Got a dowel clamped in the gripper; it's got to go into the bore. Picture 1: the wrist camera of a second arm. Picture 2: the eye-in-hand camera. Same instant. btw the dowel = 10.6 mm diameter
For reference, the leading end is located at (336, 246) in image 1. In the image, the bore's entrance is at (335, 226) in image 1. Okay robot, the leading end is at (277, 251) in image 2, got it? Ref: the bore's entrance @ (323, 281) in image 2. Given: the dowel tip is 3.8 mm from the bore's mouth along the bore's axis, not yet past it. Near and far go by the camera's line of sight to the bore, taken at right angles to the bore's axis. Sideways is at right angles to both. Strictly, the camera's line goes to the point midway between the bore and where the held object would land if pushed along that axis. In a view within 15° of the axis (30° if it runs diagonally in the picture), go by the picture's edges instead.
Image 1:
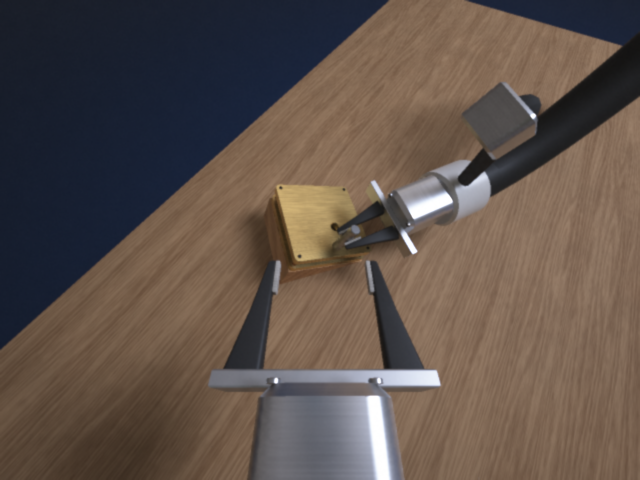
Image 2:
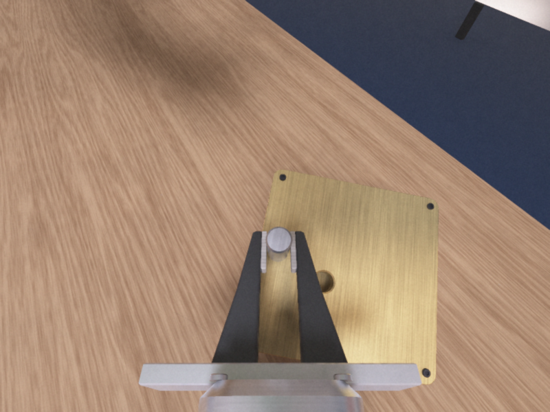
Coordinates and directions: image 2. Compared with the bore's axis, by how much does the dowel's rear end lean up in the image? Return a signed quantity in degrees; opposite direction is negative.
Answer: 0
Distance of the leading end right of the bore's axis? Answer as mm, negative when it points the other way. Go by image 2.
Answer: -24.7
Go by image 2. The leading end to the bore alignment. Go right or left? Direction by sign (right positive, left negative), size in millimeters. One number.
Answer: 24.7
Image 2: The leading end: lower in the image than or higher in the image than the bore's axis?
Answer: higher
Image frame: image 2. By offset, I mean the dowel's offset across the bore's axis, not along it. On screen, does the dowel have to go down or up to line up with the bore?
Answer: Down
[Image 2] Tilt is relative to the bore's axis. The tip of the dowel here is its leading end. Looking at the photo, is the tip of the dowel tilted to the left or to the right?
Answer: To the right.
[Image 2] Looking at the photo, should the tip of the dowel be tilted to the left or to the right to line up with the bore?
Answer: To the left.
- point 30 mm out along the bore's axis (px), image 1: (347, 212)
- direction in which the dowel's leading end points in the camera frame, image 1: [-0.40, 0.43, 0.81]
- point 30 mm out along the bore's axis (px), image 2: (339, 280)
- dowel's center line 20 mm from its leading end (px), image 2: (278, 246)
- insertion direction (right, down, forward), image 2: [-0.06, 0.28, 0.96]
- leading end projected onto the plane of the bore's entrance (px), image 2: (277, 252)
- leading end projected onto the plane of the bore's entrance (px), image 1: (334, 248)
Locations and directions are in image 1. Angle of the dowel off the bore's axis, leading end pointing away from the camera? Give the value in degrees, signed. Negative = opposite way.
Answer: 1
